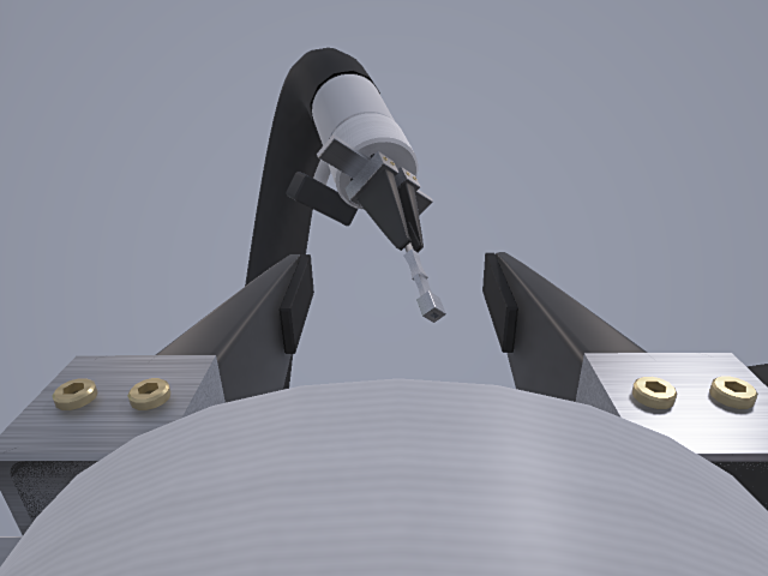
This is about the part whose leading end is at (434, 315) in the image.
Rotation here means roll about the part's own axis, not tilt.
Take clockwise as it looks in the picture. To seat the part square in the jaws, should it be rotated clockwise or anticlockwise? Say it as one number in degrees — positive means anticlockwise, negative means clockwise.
6
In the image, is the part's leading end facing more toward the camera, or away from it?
toward
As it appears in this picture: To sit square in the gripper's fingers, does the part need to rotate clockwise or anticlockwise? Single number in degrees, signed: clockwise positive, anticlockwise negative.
-6
